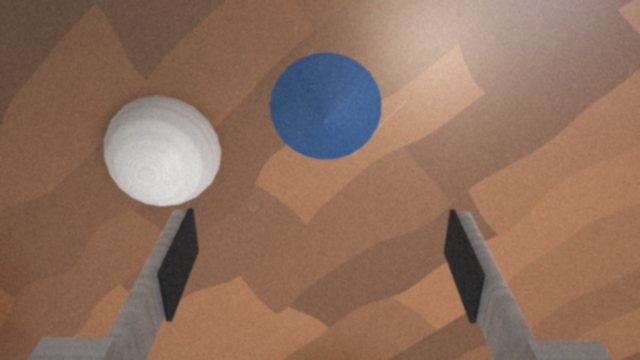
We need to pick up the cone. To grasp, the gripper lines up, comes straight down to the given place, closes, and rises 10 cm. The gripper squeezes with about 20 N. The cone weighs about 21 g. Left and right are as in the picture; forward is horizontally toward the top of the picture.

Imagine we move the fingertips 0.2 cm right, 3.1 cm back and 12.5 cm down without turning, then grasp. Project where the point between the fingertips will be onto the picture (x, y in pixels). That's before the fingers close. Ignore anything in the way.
(325, 159)

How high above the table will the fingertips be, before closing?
1.0 cm

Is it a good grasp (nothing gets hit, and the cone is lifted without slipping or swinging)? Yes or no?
No

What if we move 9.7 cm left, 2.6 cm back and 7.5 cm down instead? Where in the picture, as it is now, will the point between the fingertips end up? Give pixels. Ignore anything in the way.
(127, 190)

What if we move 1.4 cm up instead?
(321, 254)

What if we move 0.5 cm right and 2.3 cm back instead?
(334, 284)

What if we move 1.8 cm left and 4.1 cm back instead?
(273, 323)

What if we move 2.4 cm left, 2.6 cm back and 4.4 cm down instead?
(267, 226)

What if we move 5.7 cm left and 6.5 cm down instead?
(196, 151)

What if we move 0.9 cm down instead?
(321, 216)

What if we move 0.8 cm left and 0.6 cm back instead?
(297, 245)
